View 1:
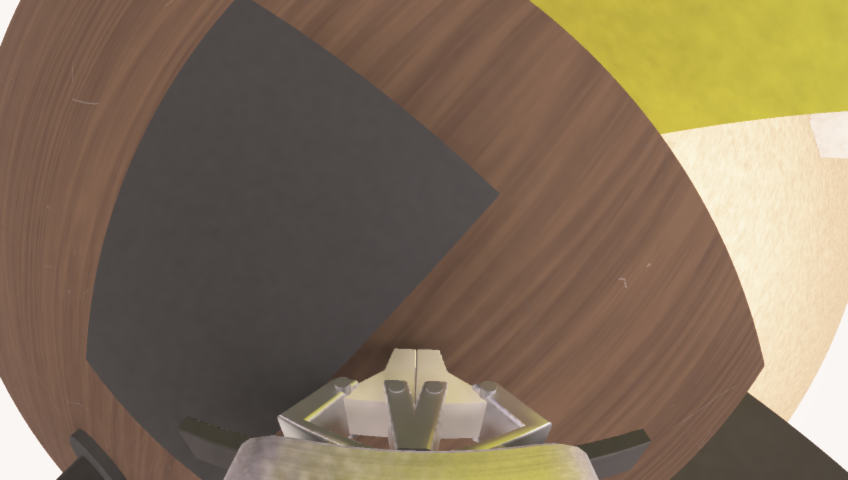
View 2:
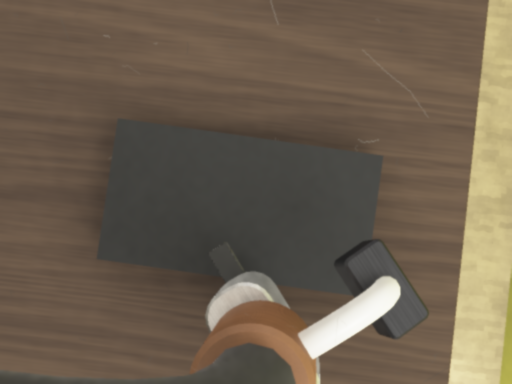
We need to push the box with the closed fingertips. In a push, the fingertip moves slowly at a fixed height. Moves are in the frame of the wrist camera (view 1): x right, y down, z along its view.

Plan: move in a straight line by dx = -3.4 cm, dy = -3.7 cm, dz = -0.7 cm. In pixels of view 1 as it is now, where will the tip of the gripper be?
(309, 262)

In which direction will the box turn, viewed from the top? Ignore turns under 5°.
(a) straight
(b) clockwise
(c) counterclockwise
c

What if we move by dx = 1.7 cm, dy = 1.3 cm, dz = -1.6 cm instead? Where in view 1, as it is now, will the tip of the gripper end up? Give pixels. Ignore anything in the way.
(467, 420)

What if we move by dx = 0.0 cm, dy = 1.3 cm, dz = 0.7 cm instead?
(416, 391)
